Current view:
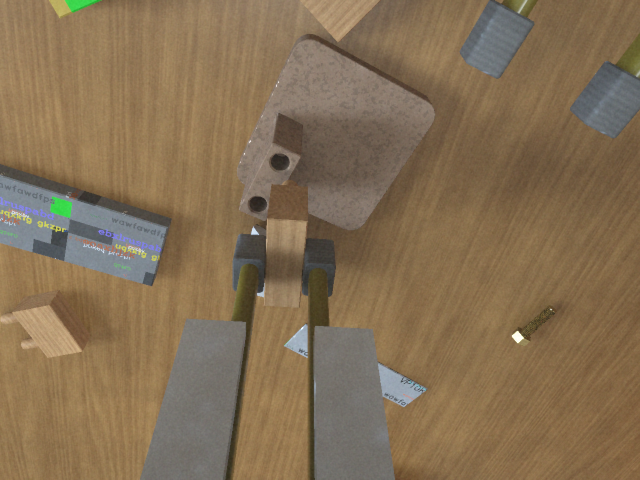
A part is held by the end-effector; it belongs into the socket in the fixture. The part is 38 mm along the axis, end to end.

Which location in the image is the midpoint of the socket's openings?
(268,184)
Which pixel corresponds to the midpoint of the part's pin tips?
(288,209)
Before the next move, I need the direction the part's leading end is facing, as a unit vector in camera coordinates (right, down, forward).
[-0.01, -0.57, 0.82]
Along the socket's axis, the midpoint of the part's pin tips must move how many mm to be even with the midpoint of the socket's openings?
3 mm
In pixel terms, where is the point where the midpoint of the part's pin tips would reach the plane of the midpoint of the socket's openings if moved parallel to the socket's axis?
(288,205)
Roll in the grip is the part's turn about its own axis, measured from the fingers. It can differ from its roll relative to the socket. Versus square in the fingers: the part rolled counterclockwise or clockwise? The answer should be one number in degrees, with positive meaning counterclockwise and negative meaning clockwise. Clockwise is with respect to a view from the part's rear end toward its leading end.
0
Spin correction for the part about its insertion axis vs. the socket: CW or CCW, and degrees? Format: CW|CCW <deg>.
CW 22
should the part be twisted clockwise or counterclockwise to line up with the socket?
clockwise
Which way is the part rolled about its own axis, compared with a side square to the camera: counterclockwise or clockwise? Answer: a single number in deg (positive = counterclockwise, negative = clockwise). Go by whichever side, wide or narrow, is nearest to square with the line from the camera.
0
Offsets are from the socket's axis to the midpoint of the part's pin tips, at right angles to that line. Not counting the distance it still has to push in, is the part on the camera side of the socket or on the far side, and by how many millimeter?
On the far side, 9 mm.
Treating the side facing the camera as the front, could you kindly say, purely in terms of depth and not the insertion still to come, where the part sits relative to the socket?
Behind it
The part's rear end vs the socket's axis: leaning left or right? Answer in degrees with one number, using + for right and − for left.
1
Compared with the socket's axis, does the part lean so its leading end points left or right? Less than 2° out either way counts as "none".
none
